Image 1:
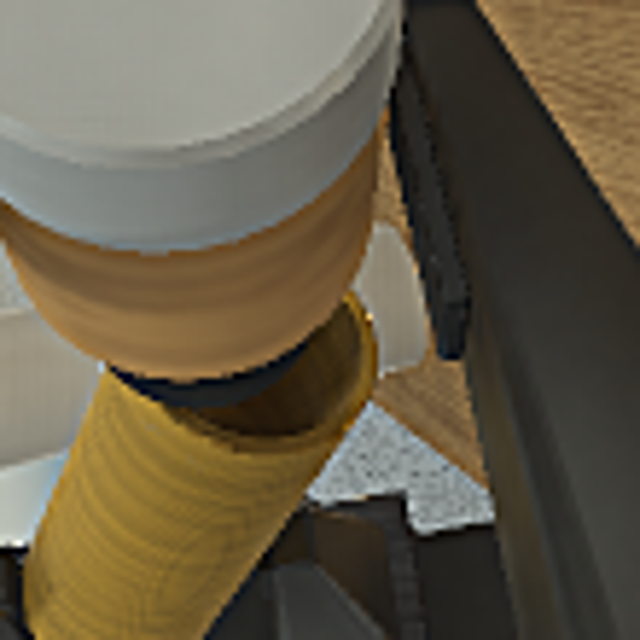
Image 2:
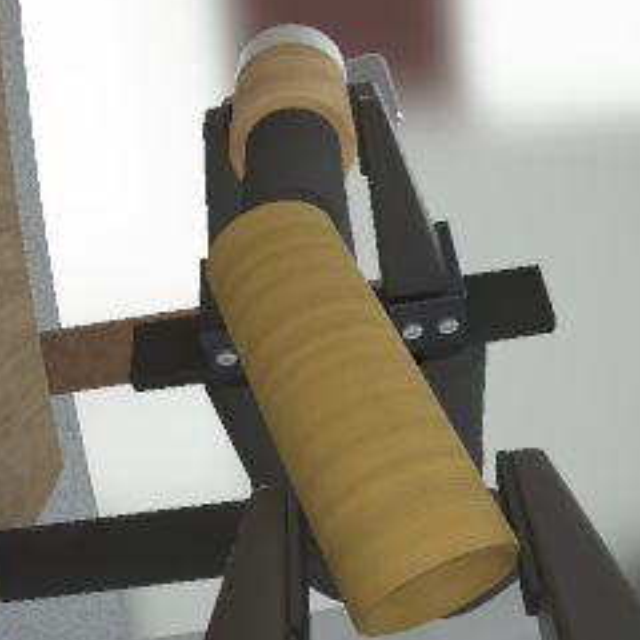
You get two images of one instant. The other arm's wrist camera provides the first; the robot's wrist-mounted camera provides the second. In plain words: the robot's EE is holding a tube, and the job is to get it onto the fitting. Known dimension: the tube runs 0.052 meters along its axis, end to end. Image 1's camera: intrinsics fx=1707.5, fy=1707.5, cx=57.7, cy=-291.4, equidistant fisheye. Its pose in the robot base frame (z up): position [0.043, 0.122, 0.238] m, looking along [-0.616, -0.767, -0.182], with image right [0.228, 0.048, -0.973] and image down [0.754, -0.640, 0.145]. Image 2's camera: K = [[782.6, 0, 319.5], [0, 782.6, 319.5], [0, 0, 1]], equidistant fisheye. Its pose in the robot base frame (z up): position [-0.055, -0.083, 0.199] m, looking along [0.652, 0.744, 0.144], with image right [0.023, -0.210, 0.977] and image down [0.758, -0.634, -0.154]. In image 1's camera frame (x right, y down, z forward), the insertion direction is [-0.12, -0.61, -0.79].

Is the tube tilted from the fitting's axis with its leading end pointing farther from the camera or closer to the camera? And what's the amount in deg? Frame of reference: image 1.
13° farther
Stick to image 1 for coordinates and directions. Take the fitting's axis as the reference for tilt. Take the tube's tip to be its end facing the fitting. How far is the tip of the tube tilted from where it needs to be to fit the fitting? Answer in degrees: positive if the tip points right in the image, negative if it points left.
+17°
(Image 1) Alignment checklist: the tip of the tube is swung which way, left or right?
right
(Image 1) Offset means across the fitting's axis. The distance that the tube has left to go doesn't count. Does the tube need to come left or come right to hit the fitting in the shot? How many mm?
Left, 4 mm
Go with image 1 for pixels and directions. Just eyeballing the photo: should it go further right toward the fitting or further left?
It should go further left.
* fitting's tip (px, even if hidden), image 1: (204, 318)
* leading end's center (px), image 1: (256, 339)
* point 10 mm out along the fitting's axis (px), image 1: (209, 356)
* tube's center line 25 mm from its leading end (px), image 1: (178, 480)
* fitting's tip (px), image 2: (295, 225)
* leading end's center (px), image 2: (271, 254)
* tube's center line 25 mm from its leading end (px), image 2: (340, 393)
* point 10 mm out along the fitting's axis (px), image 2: (296, 267)
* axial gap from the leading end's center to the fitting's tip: 5 mm
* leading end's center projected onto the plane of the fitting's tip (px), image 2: (271, 232)
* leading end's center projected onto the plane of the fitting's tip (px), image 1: (255, 318)
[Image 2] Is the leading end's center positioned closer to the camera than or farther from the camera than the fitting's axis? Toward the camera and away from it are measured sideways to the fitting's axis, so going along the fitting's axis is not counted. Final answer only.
farther
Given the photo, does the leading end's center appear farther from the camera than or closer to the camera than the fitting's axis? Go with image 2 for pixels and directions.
farther
